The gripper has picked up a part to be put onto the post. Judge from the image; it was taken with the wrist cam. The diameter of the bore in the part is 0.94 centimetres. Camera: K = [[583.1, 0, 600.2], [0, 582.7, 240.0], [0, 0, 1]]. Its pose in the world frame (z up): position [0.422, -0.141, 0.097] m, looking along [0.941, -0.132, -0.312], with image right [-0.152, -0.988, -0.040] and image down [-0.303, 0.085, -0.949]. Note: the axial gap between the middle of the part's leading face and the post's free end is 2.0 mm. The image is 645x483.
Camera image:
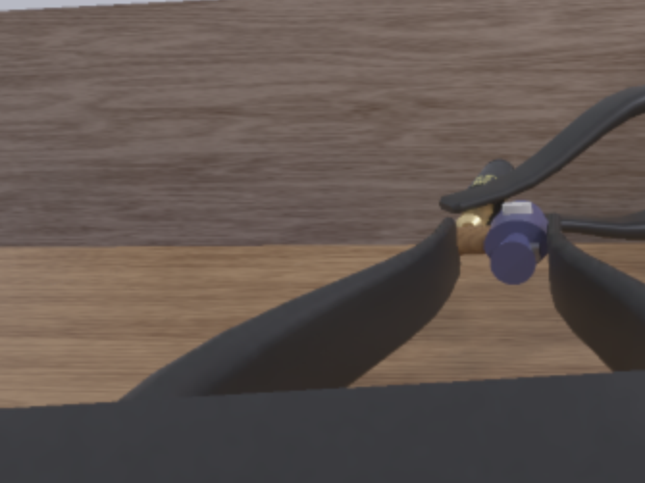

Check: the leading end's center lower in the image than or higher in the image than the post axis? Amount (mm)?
Higher, 2 mm
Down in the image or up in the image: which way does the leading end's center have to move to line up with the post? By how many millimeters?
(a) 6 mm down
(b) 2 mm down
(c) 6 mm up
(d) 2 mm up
b
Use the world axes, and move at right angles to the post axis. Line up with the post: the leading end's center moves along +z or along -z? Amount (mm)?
-z, 1 mm
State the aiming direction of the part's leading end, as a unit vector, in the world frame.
[1.00, -0.07, -0.04]
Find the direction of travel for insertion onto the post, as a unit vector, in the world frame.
[1.00, -0.07, -0.06]
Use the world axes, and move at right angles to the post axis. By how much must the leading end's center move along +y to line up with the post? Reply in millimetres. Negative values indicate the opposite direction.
17
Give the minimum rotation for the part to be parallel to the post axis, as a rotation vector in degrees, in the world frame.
[0, 1, 0]
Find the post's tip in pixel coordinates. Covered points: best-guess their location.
(468, 229)
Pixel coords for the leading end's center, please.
(521, 223)
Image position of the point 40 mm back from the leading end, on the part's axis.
(513, 263)
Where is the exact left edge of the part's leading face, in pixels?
(497, 223)
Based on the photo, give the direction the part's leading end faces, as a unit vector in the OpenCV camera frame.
[-0.08, -0.27, 0.96]
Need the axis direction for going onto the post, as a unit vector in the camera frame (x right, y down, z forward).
[-0.08, -0.25, 0.96]
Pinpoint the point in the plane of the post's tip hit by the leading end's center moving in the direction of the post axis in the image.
(521, 221)
